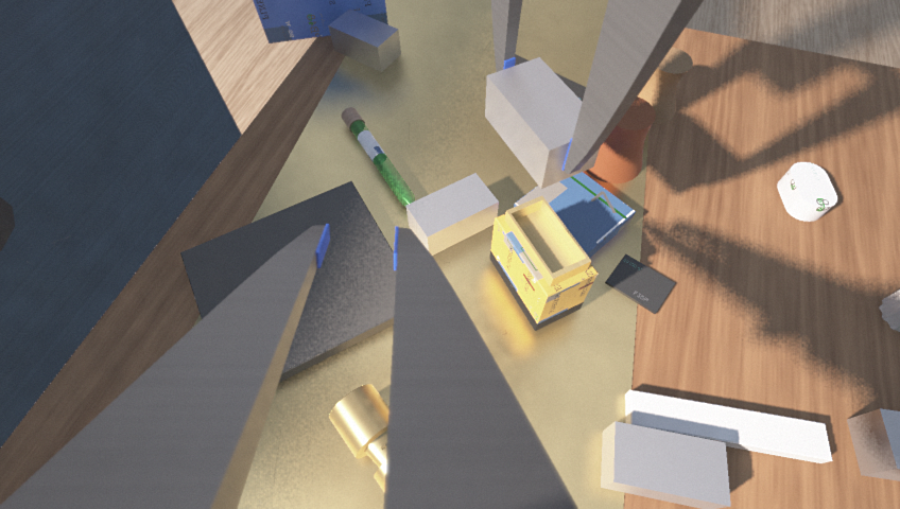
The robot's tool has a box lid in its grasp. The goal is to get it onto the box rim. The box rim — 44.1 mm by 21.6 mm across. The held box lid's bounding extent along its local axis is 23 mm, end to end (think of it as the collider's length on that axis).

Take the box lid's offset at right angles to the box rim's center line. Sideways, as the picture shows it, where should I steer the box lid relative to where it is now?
Further right
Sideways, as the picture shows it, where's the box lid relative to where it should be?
Too far left
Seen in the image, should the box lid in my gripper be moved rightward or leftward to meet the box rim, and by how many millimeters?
Rightward, 14.8 mm
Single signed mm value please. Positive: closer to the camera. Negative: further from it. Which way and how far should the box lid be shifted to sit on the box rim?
17.8
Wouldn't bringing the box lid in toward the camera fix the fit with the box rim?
Yes
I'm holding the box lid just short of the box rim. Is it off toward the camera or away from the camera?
It's off away from the camera.
